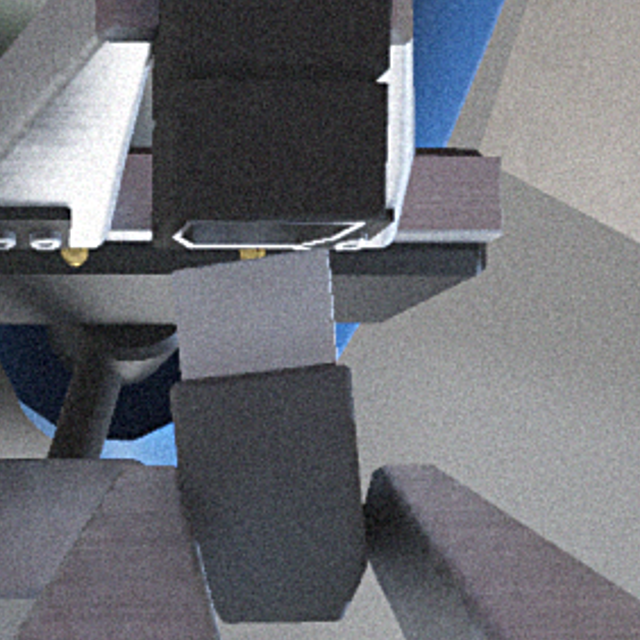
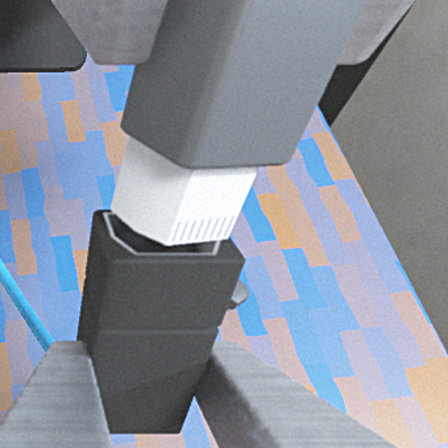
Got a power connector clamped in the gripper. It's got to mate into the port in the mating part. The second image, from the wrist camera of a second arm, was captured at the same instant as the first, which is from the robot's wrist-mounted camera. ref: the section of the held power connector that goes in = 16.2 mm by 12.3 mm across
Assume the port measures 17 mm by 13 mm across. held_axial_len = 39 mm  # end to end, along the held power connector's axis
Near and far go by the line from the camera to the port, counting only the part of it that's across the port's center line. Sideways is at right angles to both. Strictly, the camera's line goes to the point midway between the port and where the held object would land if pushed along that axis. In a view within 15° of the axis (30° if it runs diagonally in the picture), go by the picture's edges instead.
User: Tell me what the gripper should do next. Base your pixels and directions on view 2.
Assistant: Tilt the power connector's tail end 5.1 degrees left and 3.5 degrees closer to the camera, pivoting on its tip. Turn it 20.6 degrees clockwise, as seen from its tail end. Move the power connector 1 mm left and 2 mm farther from the camera. Then push it straight in.
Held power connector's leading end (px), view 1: [253, 266]
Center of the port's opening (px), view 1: [258, 235]
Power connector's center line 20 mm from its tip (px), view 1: [269, 443]
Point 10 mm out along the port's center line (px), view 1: [257, 327]
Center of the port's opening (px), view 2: [164, 232]
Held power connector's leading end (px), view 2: [173, 224]
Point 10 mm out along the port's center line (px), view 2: [178, 174]
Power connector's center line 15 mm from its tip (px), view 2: [207, 126]
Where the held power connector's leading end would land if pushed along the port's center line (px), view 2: [168, 240]
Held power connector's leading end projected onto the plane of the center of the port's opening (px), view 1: [253, 239]
